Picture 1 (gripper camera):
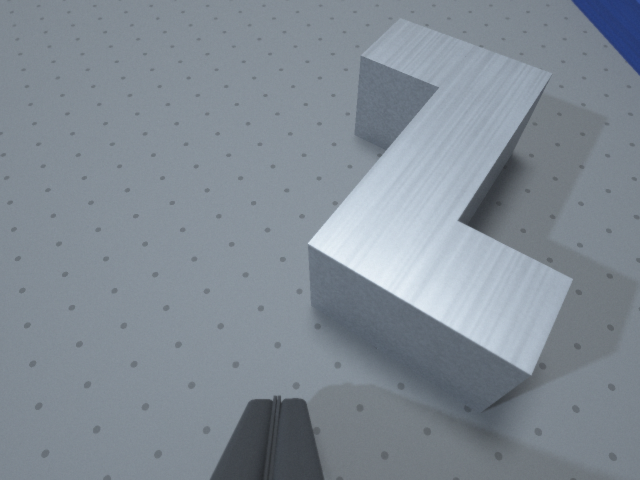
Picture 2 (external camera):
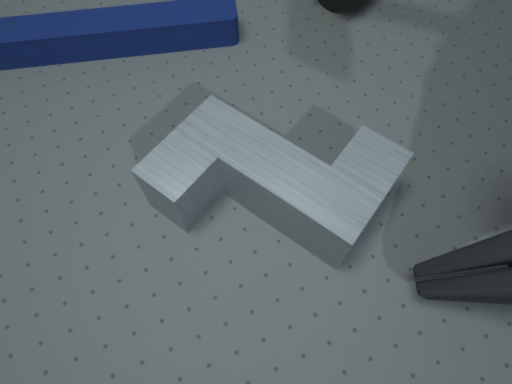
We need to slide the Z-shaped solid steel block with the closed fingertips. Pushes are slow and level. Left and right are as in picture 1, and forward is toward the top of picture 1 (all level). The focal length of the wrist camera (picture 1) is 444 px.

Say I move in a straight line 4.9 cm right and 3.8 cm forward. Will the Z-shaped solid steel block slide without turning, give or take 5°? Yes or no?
No

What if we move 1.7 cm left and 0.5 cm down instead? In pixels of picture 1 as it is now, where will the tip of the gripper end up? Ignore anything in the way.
[212, 416]

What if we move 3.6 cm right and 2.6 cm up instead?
[455, 381]
